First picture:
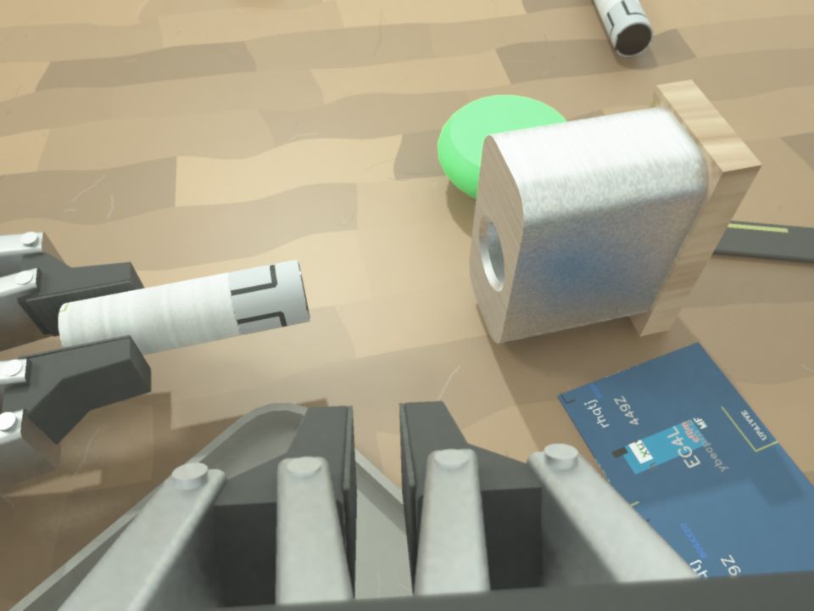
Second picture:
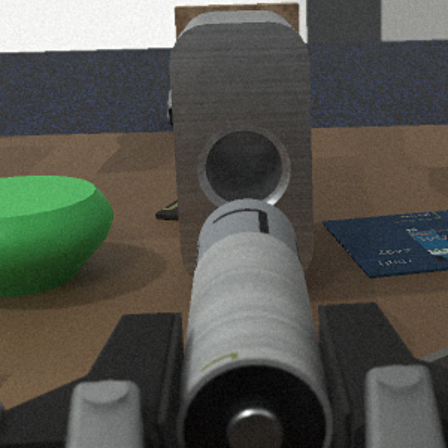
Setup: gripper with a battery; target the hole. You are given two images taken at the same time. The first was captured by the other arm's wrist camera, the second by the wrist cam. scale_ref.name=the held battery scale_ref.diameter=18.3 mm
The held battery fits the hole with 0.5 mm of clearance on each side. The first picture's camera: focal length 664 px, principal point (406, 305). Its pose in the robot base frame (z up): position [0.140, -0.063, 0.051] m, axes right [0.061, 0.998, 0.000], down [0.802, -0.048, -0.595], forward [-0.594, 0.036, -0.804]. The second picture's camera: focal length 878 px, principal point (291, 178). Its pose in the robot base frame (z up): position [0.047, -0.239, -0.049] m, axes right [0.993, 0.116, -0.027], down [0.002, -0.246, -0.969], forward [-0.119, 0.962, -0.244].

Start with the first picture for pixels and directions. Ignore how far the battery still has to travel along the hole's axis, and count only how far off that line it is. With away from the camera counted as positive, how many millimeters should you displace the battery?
-1 mm
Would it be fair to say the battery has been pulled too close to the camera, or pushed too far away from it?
pushed
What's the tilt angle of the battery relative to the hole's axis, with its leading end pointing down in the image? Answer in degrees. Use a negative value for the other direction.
0
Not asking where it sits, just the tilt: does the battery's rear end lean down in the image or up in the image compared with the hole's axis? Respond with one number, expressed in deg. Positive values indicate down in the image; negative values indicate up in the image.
0
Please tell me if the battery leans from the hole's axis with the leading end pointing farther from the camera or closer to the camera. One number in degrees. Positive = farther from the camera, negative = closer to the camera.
-1
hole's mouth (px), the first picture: (491, 253)
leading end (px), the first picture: (304, 290)
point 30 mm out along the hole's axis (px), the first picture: (394, 272)
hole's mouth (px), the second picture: (244, 169)
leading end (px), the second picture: (247, 245)
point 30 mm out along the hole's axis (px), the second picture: (246, 202)
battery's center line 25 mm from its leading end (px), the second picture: (249, 296)
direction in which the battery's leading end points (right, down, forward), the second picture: [-0.06, -0.25, 0.97]
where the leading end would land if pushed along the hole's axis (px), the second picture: (243, 173)
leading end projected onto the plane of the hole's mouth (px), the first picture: (490, 255)
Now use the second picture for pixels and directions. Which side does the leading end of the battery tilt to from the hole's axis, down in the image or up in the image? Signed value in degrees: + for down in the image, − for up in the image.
-1
